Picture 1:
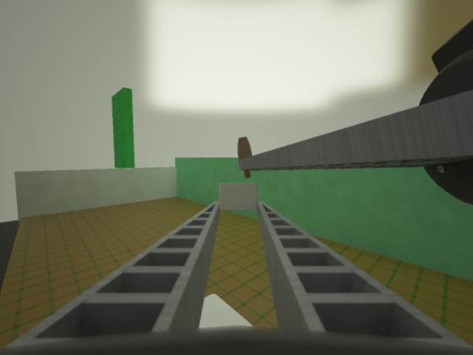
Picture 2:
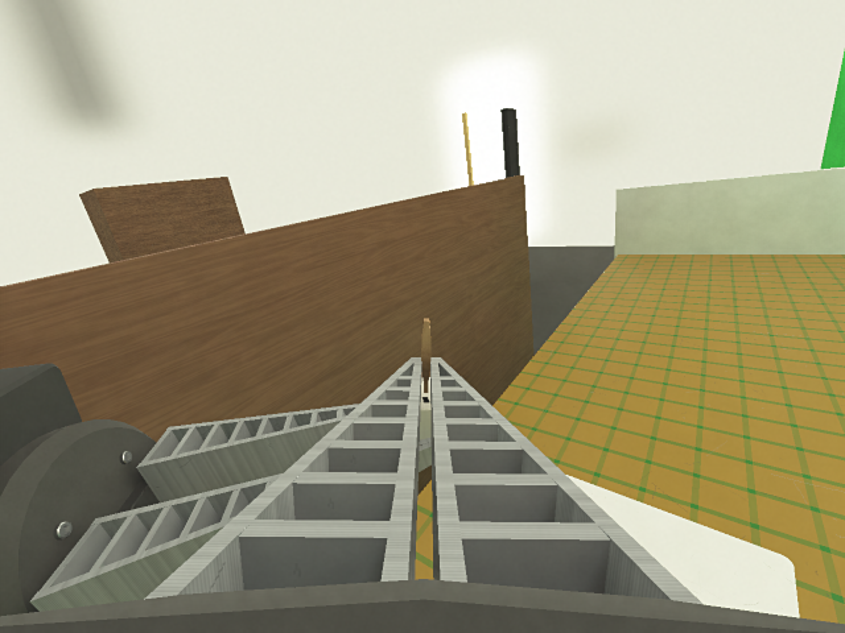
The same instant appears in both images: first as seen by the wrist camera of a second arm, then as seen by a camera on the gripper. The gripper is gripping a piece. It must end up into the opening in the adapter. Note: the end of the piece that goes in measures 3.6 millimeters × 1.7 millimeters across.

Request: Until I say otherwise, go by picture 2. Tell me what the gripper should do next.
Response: Swing the piece's tail end 7° toward the camera, pivoting on its tip. Turn it 10° counterclockwise, as seen from its tail end. Then slide it straight in.
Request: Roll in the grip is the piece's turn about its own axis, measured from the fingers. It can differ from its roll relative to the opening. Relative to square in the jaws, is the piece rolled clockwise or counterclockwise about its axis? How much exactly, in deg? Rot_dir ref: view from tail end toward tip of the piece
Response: Unclear from this view: somewhere between 17° clockwise and 25° counterclockwise. I'd look again from closer, or from another side.
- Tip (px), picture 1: [247, 177]
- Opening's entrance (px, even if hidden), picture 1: [247, 183]
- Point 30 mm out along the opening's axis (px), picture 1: [247, 138]
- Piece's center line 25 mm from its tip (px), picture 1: [243, 140]
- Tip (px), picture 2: [425, 390]
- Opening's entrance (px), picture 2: [425, 399]
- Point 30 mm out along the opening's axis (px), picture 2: [428, 324]
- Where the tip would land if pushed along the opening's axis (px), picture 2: [425, 400]
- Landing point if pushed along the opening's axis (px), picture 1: [248, 183]
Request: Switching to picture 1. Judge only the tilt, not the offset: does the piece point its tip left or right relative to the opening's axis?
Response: Right
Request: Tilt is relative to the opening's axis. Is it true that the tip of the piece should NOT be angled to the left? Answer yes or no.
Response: no
